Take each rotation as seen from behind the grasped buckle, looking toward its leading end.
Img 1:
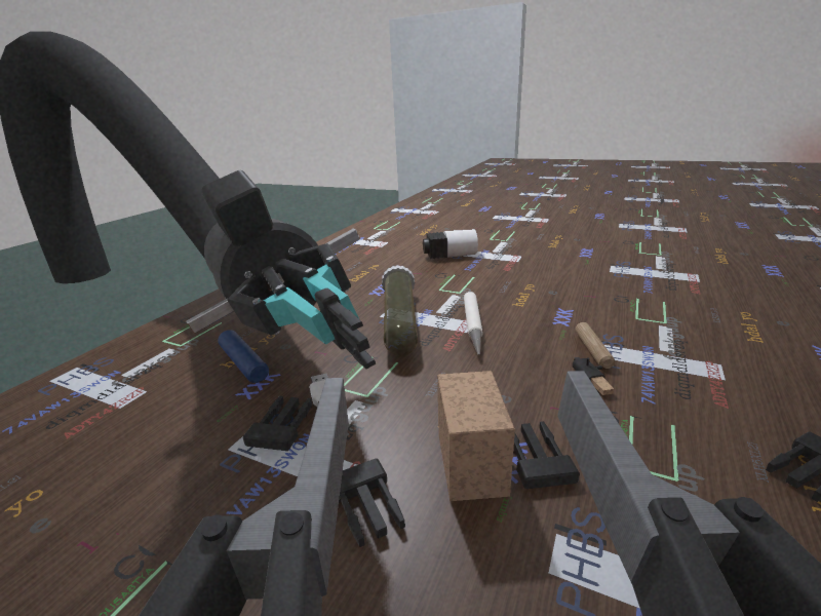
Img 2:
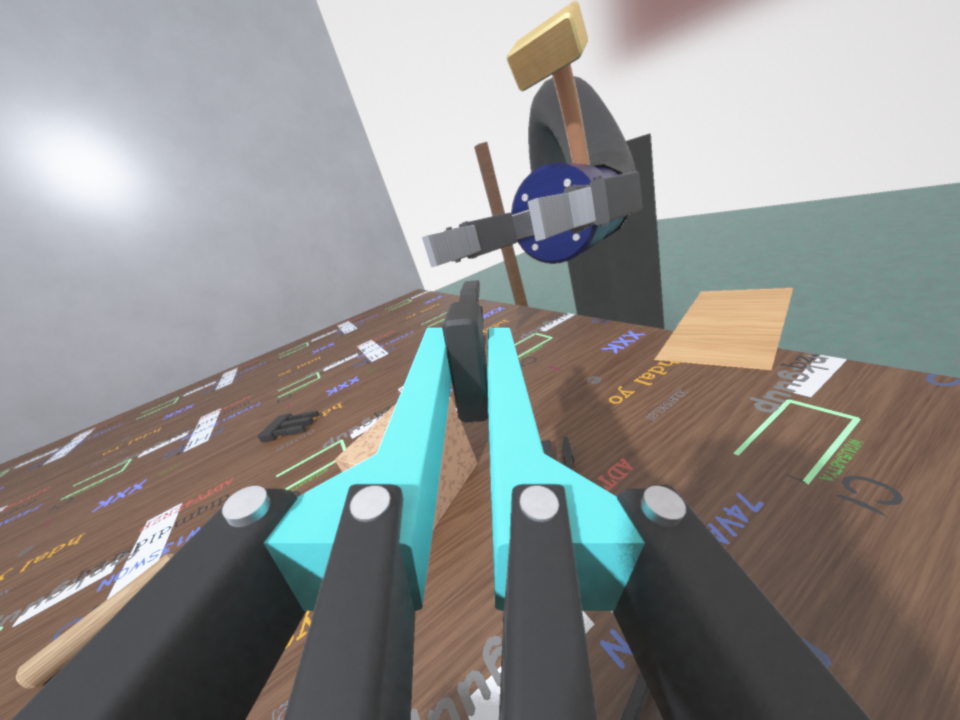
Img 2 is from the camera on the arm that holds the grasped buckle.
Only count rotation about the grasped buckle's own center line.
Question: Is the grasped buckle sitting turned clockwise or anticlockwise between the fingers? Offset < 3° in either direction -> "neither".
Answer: anticlockwise
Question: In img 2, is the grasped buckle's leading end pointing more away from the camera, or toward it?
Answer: away
